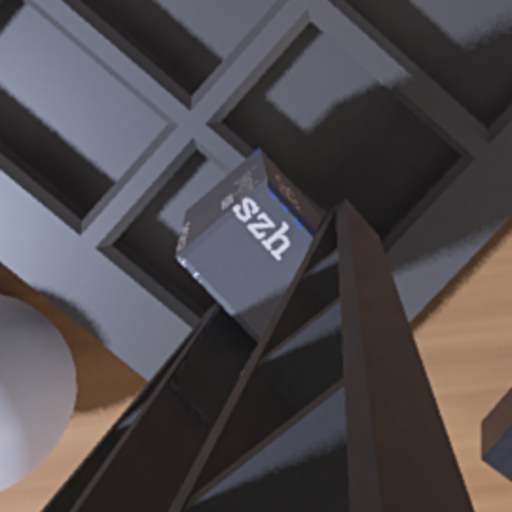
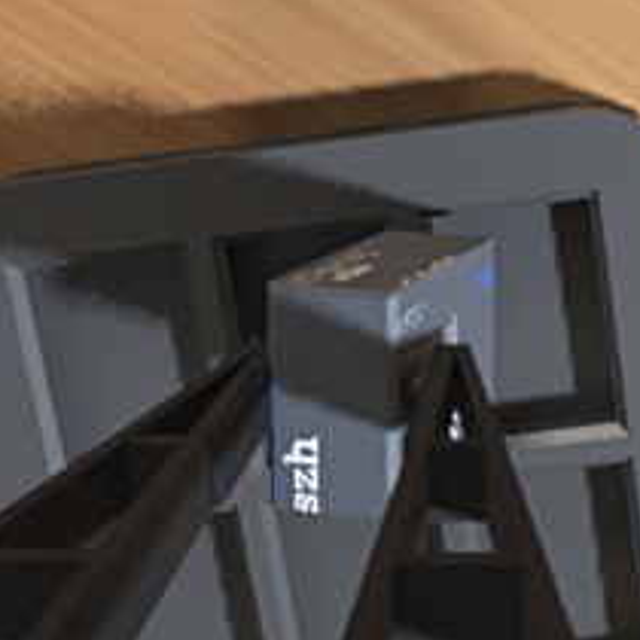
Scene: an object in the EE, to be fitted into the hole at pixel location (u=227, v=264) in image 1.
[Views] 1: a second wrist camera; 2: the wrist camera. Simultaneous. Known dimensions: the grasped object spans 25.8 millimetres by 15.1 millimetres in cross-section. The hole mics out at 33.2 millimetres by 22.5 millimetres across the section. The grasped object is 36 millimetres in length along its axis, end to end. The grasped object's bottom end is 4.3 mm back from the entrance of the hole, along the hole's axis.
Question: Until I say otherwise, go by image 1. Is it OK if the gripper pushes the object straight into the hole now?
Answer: Not yet. Swing the object's back end 13° left and 6° down in the image, pivoting on its leading end. Twist it 8° counterclockwise, as seen from its back end. Shift the object 9 mm left and 6 mm down in the image. Then guide it straight in.
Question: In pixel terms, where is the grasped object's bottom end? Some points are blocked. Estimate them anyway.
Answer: (276, 237)
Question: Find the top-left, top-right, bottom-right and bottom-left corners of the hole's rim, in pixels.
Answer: (194, 150), (347, 281), (260, 373), (107, 247)
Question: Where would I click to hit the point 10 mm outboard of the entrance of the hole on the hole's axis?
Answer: (213, 285)
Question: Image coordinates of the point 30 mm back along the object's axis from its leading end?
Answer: (286, 279)
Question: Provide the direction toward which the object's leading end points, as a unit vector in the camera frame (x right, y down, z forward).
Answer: [-0.22, -0.08, 0.97]
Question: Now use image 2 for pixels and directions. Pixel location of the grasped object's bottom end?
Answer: (442, 326)
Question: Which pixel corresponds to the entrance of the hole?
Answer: (523, 325)
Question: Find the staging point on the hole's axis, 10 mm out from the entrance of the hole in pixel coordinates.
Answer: (520, 348)
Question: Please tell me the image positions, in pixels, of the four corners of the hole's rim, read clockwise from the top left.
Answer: (425, 220), (588, 200), (618, 426), (461, 446)
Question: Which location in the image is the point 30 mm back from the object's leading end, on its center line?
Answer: (352, 389)
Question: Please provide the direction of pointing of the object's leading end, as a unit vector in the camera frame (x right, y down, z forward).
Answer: [0.24, -0.13, 0.96]
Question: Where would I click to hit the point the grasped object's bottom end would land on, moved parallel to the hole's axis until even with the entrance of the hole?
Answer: (445, 316)
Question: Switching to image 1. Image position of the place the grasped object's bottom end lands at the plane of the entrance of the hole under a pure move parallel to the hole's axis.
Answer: (281, 229)
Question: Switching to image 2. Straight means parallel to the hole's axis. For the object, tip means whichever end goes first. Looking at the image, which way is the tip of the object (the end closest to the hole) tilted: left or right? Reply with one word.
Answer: right
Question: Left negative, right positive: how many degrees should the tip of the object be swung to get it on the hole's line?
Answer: -14°
